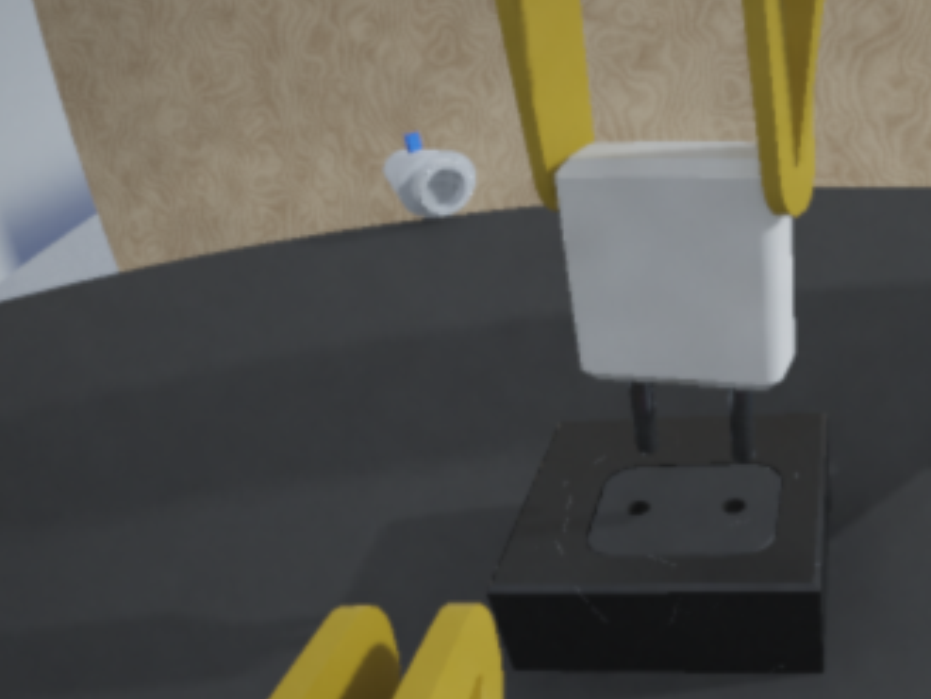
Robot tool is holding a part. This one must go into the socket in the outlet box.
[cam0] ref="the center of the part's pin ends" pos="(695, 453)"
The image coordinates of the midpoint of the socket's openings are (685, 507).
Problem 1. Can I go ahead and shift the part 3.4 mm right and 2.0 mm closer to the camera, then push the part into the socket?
Not yet. That move goes the wrong way. Swing the part's tail end 3 deg left, pivoting on its tip. Roll it 9 deg counterclockwise, as seen from its tail end. Move the part 3.4 mm left and 2.0 mm closer to the camera. Then guide it straight in.

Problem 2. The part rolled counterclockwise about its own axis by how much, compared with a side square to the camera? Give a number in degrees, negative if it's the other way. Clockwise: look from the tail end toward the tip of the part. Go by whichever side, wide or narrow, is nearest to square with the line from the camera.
-19

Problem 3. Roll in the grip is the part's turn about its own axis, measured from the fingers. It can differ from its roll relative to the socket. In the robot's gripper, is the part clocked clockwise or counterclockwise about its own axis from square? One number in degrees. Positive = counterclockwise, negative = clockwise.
+8
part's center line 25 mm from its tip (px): (685, 335)
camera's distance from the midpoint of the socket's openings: 19.0 cm
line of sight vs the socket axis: 54 deg
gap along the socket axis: 10.7 mm
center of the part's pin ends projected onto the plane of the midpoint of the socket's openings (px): (701, 498)
